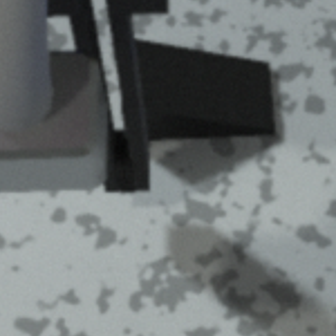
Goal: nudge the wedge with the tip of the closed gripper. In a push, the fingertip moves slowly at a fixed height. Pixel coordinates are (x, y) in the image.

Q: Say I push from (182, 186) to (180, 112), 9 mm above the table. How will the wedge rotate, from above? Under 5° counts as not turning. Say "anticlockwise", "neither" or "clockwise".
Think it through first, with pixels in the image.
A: In the image, it goes mostly up.
The center of mass is at (180, 92).
The push's line passes through the center of mass.
Pushing up, through the center of mass, slides it with almost no turn.
Answer: neither
